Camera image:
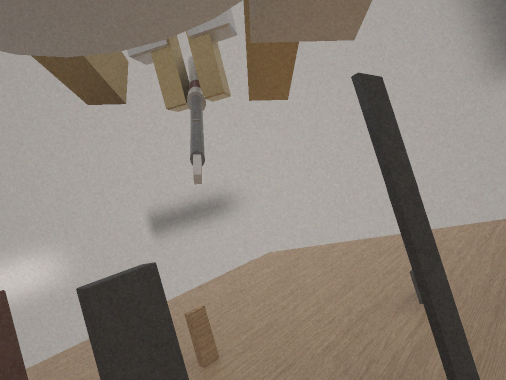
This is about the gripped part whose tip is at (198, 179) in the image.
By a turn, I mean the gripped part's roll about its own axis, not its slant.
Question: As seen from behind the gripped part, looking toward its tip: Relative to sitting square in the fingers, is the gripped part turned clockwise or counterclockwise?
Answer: counterclockwise
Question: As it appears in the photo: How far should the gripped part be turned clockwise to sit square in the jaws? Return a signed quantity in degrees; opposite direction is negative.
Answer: -21
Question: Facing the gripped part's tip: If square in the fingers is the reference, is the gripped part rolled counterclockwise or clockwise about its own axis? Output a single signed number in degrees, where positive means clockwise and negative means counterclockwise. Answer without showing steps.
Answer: 21
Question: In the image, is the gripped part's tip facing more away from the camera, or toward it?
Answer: toward
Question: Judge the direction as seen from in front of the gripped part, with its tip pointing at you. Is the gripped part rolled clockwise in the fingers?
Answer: yes
